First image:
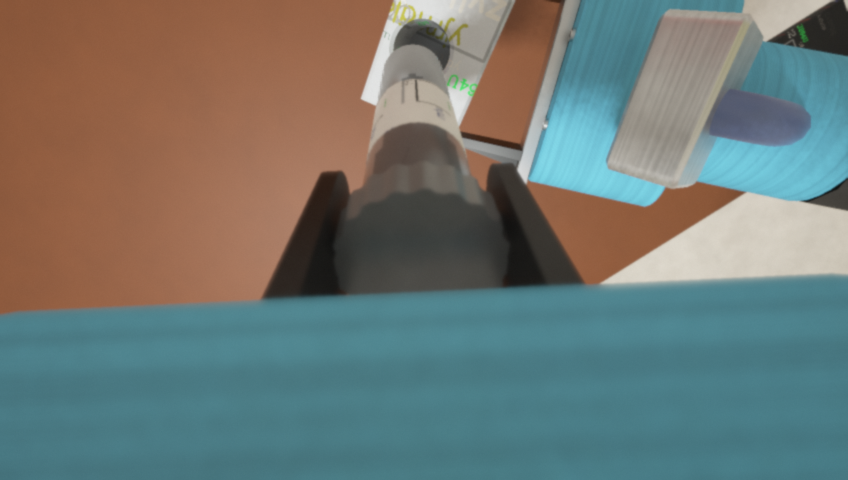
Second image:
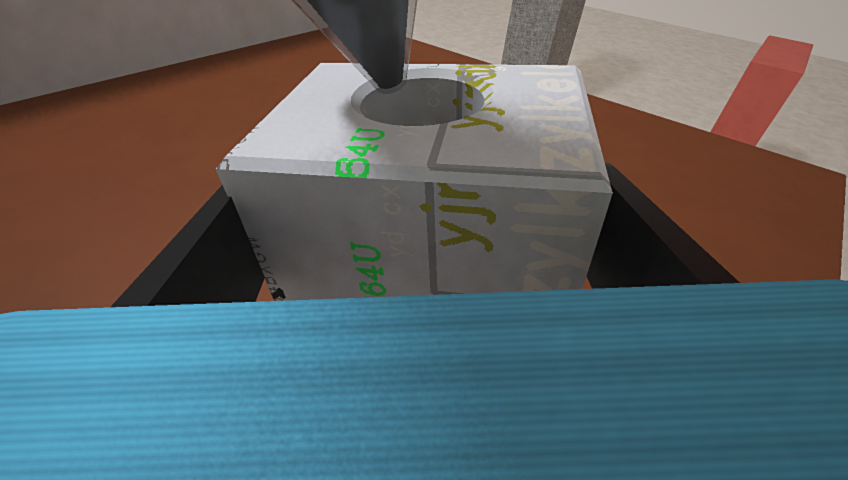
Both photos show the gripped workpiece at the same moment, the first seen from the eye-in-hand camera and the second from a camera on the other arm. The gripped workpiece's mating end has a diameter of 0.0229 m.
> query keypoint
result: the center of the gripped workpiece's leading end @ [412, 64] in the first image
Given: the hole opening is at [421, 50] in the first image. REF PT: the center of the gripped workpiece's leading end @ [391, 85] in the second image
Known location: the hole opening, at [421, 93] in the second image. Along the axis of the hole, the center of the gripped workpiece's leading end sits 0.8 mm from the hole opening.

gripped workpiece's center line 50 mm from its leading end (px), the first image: [414, 104]
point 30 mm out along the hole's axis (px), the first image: [414, 50]
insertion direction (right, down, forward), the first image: [0.08, -0.42, 0.91]
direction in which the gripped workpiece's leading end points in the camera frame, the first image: [-0.02, -0.60, 0.80]
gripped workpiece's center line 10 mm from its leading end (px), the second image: [375, 32]
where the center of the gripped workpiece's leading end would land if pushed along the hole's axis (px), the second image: [392, 89]
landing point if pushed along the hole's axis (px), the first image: [412, 64]
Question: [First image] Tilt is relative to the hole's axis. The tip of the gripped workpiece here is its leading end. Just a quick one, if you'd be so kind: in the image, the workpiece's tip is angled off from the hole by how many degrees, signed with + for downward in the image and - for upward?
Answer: -12°
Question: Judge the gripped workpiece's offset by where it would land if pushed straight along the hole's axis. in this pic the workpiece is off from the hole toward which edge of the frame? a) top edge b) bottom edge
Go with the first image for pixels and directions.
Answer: b
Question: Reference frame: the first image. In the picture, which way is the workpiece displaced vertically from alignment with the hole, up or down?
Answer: Down
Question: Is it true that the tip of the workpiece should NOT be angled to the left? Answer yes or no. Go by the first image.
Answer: yes
